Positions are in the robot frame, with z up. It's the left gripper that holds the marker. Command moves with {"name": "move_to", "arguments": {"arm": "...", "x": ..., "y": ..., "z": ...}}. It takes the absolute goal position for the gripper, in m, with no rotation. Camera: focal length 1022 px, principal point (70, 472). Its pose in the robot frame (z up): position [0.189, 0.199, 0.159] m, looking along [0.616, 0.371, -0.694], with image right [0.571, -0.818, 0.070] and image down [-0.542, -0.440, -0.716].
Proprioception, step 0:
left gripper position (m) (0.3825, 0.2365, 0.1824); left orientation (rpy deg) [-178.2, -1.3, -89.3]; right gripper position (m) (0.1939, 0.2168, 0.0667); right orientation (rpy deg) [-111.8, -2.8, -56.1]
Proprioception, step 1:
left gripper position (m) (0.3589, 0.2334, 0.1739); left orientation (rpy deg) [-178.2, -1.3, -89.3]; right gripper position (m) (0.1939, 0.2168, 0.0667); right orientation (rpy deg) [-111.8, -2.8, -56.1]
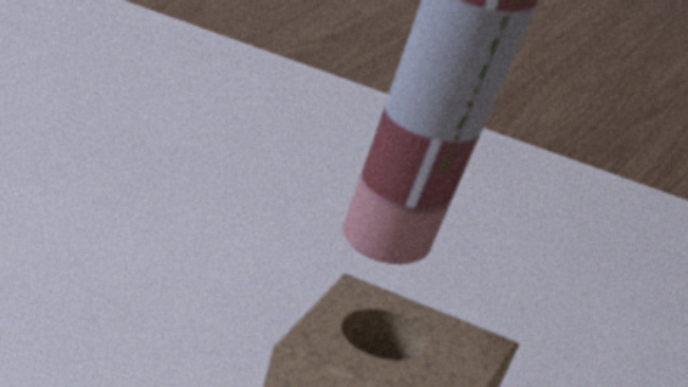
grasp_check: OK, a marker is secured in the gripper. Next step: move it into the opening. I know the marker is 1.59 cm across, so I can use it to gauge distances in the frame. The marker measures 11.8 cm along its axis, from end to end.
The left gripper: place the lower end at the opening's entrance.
{"name": "move_to", "arguments": {"arm": "left", "x": 0.3605, "y": 0.2284, "z": 0.1552}}
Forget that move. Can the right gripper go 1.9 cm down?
{"name": "move_to", "arguments": {"arm": "right", "x": 0.1939, "y": 0.2168, "z": 0.0477}}
